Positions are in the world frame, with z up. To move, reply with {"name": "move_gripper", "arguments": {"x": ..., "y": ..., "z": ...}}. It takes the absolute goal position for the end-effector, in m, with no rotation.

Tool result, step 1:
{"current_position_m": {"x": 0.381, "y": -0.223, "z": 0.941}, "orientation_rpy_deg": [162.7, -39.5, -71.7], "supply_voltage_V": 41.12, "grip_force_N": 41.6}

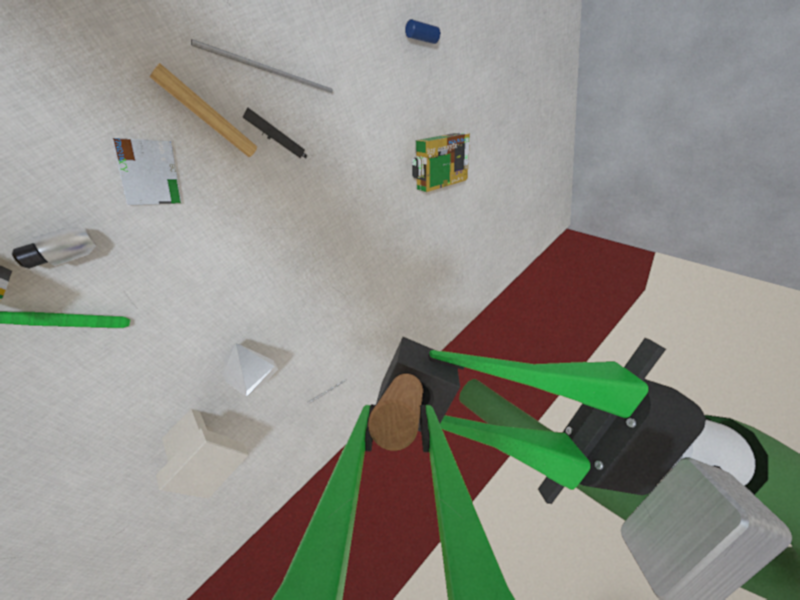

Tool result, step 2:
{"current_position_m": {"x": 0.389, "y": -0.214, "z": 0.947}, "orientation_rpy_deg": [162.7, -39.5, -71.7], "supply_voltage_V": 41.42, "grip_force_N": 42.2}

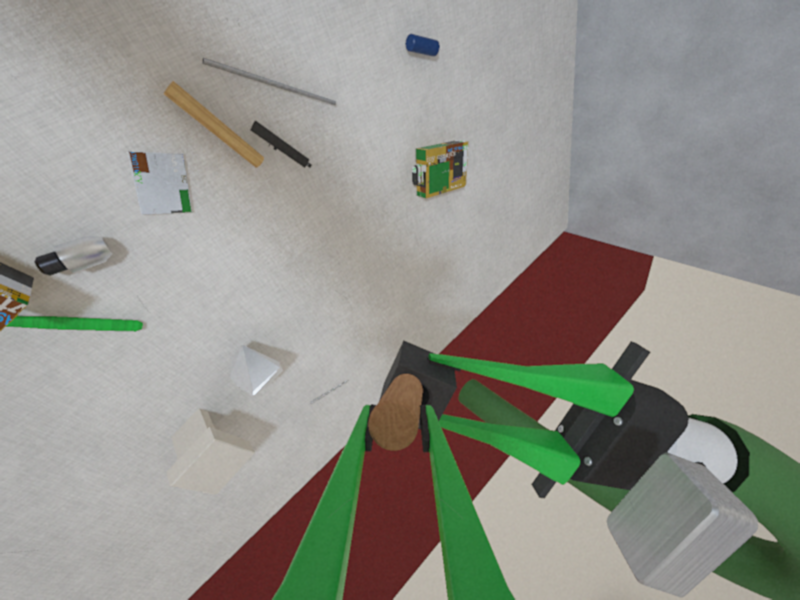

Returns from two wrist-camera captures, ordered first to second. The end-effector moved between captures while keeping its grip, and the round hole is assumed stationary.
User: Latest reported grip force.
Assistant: 42.2 N
